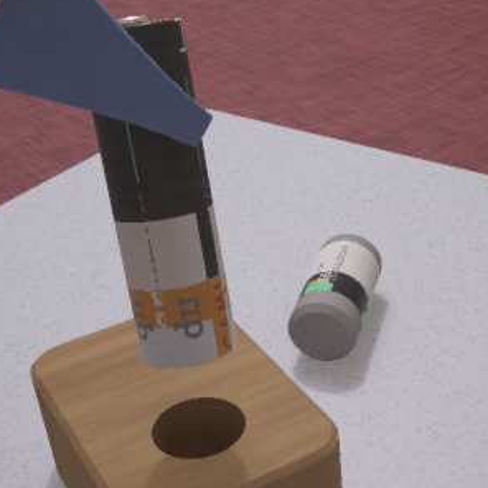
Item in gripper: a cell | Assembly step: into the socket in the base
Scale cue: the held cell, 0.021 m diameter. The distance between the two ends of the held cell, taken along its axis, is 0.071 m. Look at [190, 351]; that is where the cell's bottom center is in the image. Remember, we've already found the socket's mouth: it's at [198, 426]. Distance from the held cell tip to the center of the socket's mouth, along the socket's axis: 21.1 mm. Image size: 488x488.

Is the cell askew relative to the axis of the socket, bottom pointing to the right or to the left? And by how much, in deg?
Right, 1°
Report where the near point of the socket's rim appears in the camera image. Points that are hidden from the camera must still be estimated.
[203, 457]
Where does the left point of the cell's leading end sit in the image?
[142, 361]
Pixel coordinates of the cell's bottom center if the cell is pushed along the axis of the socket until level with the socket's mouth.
[202, 425]
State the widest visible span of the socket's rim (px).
95 px
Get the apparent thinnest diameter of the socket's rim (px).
60 px
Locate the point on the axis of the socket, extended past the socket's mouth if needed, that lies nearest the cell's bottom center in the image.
[186, 353]
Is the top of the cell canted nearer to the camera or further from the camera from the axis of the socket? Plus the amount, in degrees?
Further, 17°
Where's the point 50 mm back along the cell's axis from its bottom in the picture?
[147, 124]
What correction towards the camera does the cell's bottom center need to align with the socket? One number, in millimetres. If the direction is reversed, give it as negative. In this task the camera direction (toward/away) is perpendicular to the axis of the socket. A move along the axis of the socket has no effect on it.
0
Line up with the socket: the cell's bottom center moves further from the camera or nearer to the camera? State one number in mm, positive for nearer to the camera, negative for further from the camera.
0
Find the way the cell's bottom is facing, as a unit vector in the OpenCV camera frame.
[0.13, 0.95, 0.29]
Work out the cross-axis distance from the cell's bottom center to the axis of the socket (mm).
1 mm
